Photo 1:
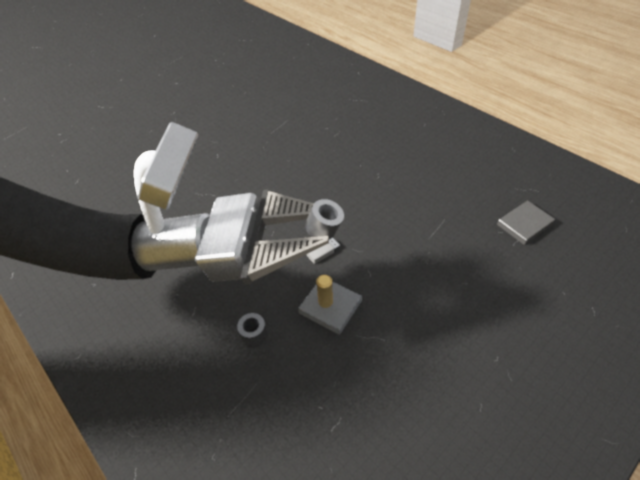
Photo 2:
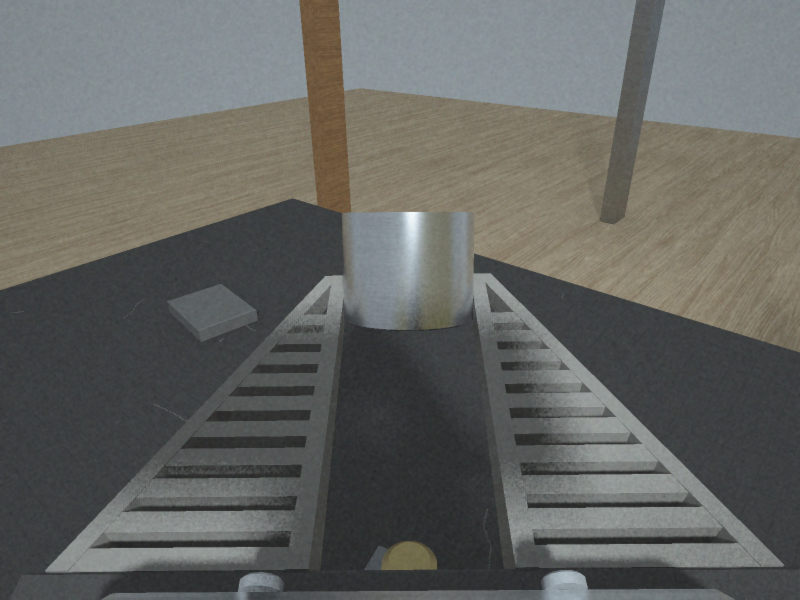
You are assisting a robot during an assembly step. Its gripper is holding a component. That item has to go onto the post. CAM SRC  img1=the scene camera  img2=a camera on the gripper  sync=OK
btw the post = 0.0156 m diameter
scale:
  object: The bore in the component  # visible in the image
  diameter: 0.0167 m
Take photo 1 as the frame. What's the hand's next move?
Tilt the component's top 19.7° left and 3.5° away from the camera, pivoting on its leading end. Then guide it straight on.
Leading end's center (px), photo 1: (320,228)
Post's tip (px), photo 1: (324,280)
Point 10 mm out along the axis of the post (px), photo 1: (323,274)
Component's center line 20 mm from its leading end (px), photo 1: (327,213)
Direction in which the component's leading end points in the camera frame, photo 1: [-0.29, 0.58, 0.76]
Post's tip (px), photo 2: (409,559)
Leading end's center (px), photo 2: (408,318)
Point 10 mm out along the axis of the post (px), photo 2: (409,535)
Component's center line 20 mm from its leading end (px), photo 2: (408,222)
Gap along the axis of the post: 78 mm
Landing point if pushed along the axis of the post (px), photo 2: (410,560)
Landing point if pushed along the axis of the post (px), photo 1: (323,280)
